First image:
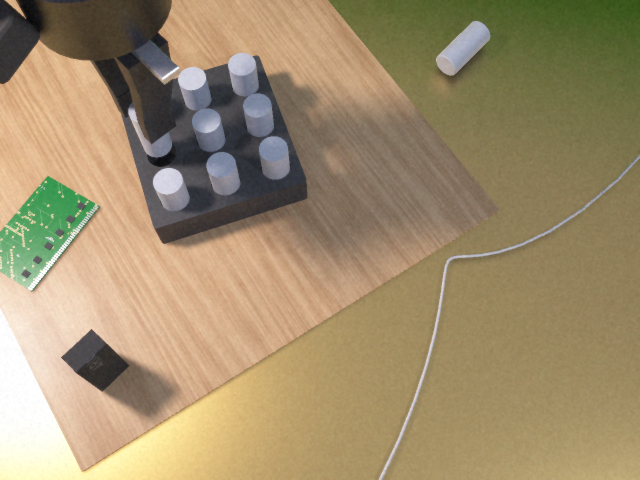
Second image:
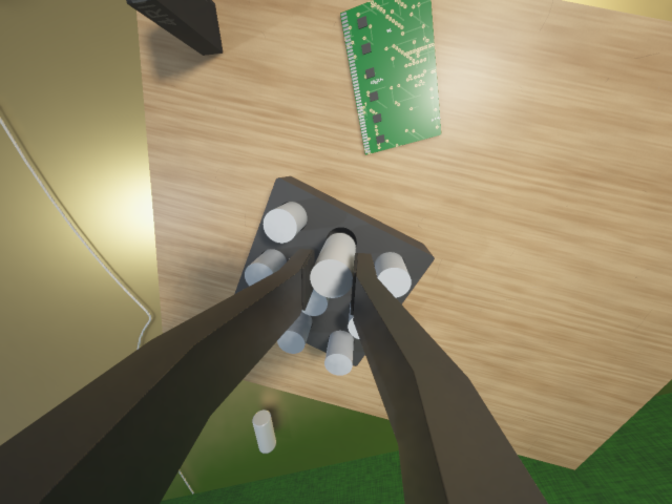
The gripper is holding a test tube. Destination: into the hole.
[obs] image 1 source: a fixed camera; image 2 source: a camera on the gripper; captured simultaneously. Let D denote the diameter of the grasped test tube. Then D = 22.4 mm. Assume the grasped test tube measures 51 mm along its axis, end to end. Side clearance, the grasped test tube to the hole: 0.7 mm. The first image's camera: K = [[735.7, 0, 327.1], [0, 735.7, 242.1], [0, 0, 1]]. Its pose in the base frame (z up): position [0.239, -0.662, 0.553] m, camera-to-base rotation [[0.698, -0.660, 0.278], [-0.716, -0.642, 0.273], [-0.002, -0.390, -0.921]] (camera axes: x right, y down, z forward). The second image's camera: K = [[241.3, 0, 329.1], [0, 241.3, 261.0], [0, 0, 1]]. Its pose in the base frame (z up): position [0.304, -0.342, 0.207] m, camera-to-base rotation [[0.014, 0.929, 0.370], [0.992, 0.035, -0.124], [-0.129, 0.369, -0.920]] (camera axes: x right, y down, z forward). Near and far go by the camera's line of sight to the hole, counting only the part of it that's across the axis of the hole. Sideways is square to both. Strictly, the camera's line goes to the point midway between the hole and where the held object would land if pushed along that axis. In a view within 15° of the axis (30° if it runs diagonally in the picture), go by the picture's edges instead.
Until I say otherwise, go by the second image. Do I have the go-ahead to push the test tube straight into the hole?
Yes. It's lined up and straight, so guide it straight in.

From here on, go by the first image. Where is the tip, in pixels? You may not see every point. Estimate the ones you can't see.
[158, 145]

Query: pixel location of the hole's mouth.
[161, 154]

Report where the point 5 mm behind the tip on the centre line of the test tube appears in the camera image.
[156, 142]

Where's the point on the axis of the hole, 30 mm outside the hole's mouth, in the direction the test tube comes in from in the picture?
[153, 134]

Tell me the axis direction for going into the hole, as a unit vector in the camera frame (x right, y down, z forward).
[0.00, 0.39, 0.92]

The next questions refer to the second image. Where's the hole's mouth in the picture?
[341, 242]

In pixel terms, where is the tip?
[340, 247]

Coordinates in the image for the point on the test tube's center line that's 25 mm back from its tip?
[336, 260]

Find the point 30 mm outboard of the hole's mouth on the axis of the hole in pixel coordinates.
[337, 256]

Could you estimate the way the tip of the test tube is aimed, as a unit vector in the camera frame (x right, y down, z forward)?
[0.13, -0.37, 0.92]

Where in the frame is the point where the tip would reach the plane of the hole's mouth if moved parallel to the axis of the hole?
[341, 242]

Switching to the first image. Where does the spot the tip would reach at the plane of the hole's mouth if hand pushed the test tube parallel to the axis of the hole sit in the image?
[161, 153]
